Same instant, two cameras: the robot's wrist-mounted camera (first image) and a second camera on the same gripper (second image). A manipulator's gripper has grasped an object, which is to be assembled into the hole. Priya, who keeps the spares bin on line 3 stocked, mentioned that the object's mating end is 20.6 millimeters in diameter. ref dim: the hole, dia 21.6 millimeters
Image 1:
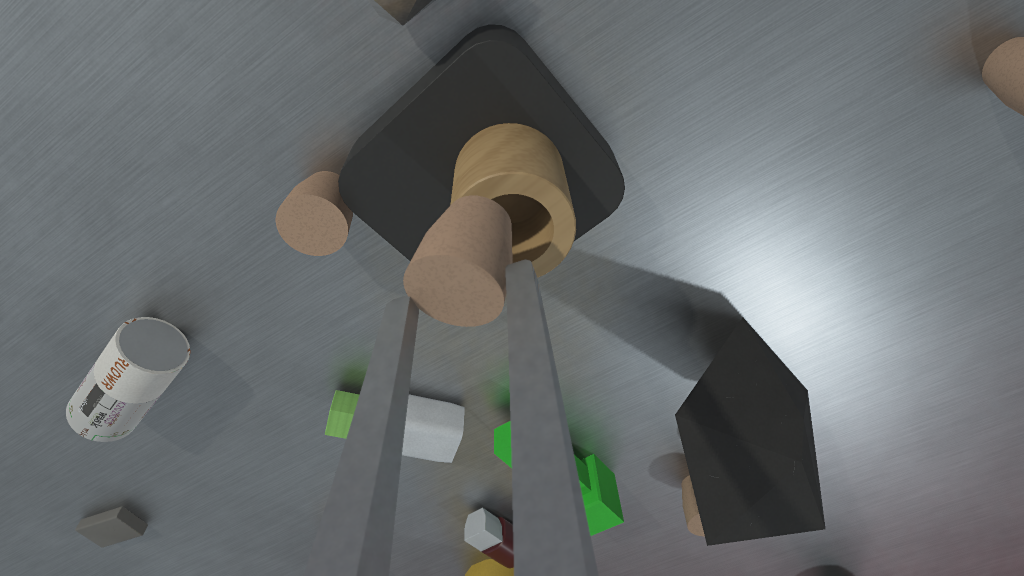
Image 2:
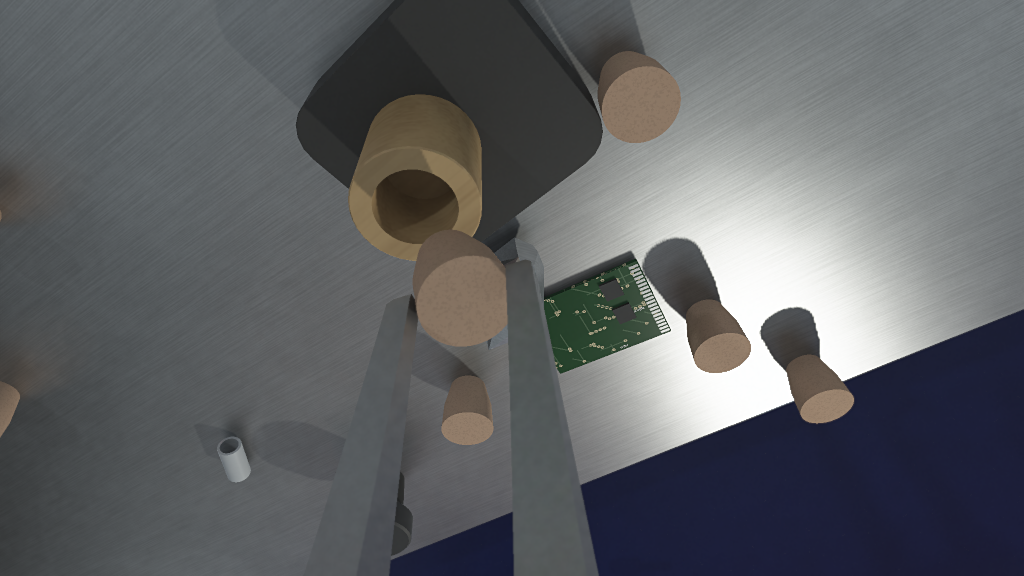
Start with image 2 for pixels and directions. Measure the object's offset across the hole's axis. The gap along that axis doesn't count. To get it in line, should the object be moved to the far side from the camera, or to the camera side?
To the camera side, 7.1 mm.

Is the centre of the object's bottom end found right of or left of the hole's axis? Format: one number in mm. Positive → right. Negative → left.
9.4

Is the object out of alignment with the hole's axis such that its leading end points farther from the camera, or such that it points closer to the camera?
farther

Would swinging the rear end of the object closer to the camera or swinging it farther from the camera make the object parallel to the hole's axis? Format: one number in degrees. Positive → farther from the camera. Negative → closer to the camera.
13
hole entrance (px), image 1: (512, 231)
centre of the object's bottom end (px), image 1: (479, 221)
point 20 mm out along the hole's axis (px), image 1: (514, 275)
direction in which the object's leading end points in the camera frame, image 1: [0.20, -0.72, 0.66]
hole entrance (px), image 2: (415, 208)
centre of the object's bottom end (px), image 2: (448, 259)
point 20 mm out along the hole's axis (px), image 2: (408, 255)
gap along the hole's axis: 9.9 mm
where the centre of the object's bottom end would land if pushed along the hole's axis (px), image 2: (450, 236)
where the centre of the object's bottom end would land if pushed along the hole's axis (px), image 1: (480, 202)

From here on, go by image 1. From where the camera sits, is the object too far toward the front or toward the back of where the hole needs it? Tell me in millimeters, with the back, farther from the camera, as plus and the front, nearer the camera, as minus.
-8.6 mm
